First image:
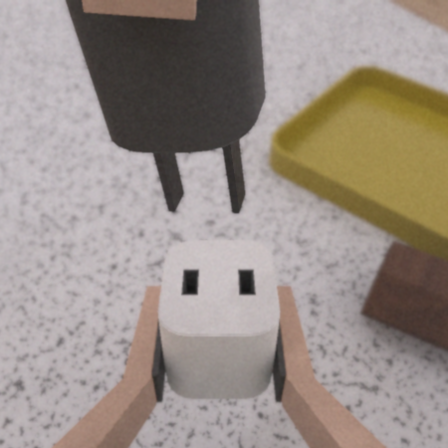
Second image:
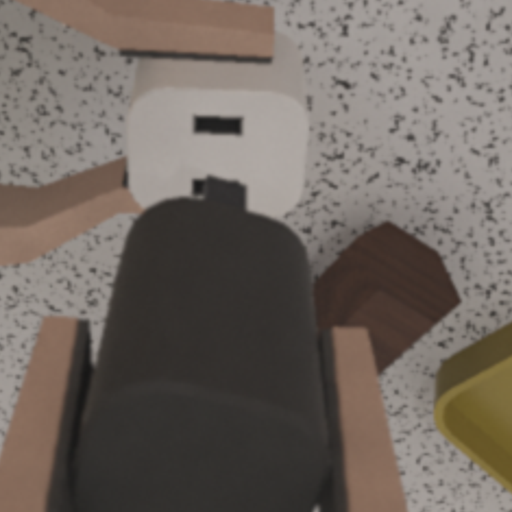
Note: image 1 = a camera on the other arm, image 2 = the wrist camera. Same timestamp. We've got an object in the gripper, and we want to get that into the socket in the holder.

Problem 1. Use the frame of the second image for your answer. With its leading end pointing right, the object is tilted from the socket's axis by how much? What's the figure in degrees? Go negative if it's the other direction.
+1

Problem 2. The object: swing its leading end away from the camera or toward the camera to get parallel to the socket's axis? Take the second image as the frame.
Toward

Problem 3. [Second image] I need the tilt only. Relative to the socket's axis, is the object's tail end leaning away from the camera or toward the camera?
Toward

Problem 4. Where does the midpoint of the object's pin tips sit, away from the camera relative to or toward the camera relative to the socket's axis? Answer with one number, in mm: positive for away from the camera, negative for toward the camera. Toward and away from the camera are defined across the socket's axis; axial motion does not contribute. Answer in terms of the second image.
-2

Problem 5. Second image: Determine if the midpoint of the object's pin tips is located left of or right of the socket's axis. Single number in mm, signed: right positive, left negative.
0

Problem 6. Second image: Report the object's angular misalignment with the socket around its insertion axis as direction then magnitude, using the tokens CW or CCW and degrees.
CW 14

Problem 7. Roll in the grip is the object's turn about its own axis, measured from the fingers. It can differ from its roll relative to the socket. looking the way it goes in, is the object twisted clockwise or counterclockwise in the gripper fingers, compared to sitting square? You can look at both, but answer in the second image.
clockwise
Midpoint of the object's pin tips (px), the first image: (207, 204)
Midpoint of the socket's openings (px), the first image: (218, 281)
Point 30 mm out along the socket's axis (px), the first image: (218, 162)
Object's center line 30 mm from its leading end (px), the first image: (175, 39)
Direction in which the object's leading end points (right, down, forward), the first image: [0.14, 0.72, 0.68]
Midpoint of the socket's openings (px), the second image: (216, 157)
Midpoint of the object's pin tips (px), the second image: (214, 218)
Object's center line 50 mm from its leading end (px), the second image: (200, 428)
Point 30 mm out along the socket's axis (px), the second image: (211, 265)
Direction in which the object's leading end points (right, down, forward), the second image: [0.03, -0.51, 0.86]
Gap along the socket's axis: 21 mm
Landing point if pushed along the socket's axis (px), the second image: (217, 146)
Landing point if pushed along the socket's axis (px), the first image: (209, 281)

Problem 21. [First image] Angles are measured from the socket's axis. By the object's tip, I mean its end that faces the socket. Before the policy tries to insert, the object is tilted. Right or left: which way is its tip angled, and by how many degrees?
Right, 8 degrees
